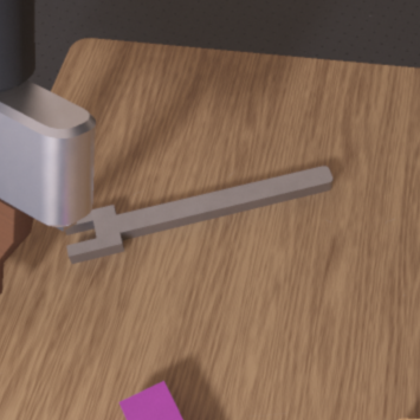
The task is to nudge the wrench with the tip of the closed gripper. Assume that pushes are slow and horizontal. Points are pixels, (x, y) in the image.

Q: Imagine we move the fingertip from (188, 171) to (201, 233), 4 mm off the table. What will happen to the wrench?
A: It slides, and turns clockwise by about 25° (seen from above).
